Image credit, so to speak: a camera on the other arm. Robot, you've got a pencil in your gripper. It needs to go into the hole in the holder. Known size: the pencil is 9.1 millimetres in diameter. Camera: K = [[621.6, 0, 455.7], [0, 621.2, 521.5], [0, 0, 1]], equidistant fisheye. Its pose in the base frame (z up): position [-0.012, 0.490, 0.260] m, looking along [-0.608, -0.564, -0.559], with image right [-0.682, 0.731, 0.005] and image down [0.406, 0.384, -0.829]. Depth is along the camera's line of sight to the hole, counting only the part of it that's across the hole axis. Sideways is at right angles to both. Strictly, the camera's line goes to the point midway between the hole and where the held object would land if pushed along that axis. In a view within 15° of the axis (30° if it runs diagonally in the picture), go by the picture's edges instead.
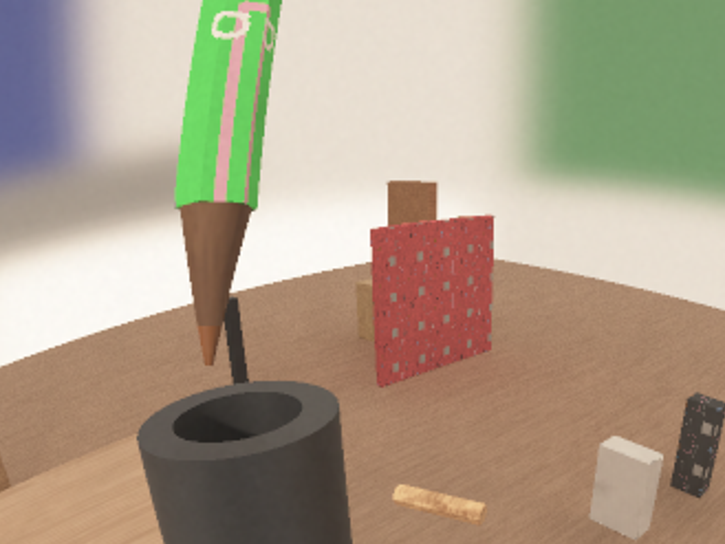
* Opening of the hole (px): (237, 414)
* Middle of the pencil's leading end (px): (209, 365)
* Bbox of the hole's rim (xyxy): [172, 391, 302, 442]
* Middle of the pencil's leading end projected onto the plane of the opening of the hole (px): (215, 407)
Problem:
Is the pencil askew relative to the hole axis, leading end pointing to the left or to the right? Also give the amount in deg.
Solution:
Left, 9 degrees
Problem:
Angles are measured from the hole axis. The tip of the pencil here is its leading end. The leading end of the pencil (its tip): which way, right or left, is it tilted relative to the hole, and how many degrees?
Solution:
Left, 9°
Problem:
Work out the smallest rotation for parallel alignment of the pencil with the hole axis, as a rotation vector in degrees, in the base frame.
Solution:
[-7, 13, 0]
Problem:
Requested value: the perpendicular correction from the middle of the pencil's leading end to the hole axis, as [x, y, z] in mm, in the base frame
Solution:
[-0.5, 4.2, 0.1]
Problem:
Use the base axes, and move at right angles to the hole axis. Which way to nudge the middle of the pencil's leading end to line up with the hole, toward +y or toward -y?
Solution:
+y
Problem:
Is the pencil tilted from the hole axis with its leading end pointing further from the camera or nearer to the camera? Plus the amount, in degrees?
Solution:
Nearer, 12 degrees
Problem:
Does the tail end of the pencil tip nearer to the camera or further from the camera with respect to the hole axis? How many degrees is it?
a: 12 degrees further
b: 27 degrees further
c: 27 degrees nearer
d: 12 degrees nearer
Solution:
a
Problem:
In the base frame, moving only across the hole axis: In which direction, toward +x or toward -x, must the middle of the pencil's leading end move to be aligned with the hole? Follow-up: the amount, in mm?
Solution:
0 mm
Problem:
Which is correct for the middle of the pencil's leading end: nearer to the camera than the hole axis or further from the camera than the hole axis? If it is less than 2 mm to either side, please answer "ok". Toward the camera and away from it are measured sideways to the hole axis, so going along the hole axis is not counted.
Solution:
Further
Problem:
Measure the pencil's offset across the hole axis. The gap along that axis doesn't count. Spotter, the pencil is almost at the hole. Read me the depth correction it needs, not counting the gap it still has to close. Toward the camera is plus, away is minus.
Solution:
+4 mm
